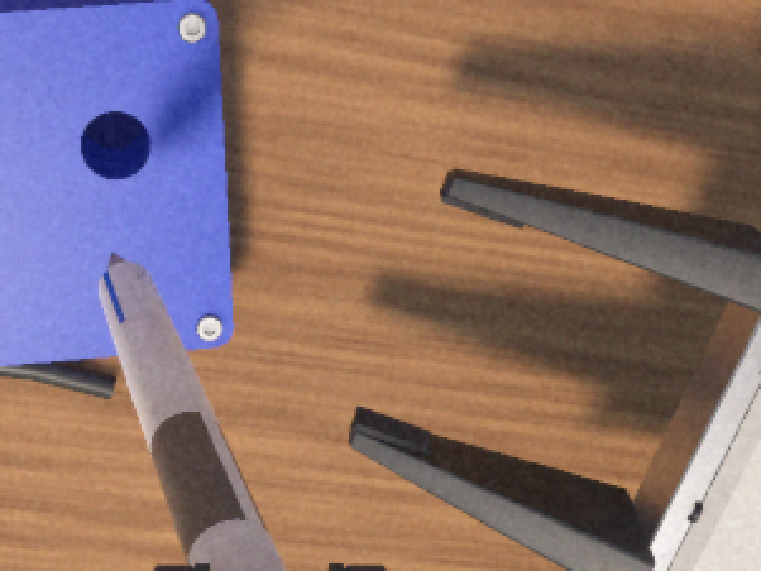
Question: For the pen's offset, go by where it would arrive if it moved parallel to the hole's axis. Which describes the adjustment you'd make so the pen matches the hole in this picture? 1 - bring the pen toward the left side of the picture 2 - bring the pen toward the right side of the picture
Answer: 2
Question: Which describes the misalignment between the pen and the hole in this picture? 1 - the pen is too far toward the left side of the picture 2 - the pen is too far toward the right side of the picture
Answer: 1
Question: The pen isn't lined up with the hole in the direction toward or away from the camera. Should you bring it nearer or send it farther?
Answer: Nearer
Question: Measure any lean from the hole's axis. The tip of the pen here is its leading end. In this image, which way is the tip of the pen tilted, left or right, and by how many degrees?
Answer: Left, 6 degrees
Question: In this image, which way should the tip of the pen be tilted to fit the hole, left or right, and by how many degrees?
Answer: Right, 6 degrees
